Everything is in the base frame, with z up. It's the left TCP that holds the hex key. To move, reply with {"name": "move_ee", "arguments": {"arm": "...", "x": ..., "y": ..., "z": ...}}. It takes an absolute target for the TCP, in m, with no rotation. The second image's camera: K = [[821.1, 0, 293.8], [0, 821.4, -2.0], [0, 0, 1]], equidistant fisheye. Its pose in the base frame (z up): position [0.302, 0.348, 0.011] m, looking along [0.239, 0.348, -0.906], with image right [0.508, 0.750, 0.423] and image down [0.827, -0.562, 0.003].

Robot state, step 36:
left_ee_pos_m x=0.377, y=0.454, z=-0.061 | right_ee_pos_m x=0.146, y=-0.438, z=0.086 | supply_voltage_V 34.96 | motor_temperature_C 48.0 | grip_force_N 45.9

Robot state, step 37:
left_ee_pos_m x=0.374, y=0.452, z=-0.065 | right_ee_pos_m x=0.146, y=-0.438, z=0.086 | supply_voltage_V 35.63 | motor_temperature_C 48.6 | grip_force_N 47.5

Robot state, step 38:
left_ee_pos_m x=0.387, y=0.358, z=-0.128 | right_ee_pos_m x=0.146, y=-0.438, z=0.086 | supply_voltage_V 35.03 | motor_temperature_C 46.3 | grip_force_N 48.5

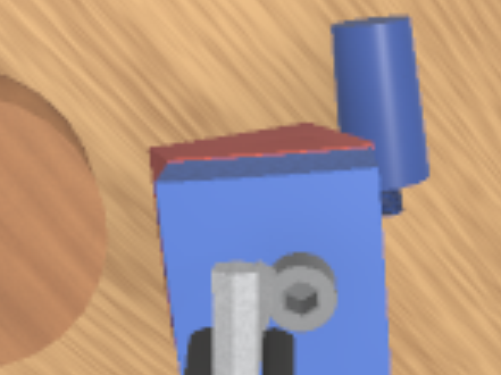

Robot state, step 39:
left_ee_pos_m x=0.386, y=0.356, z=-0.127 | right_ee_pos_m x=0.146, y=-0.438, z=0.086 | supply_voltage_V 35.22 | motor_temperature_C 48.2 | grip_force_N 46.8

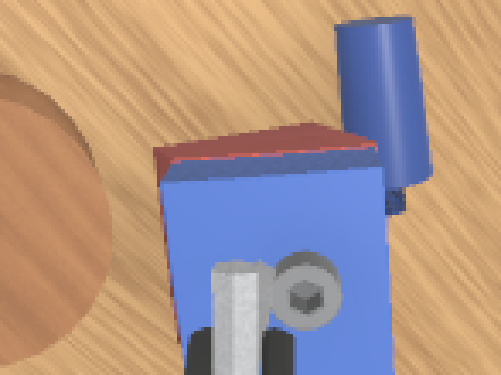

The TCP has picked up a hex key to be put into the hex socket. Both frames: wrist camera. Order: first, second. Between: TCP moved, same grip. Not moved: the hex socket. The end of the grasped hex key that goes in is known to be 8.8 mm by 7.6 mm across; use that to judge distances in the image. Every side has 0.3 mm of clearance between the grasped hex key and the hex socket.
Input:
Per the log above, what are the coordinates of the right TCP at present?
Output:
x=0.146, y=-0.438, z=0.086

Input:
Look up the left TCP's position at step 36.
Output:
x=0.377, y=0.454, z=-0.061
